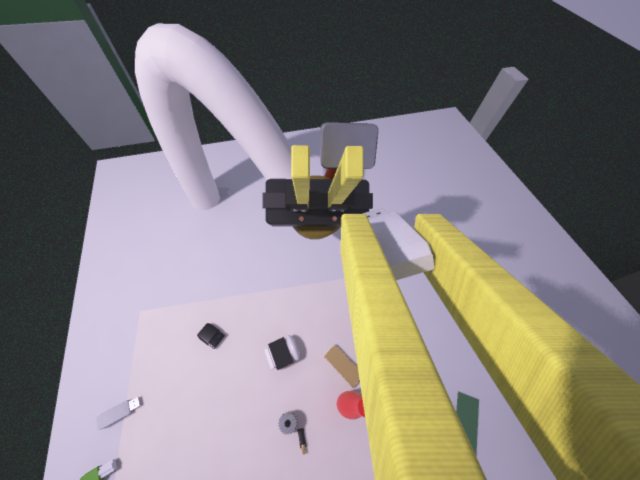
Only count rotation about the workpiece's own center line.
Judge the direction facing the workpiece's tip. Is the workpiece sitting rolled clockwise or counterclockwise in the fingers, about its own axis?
clockwise
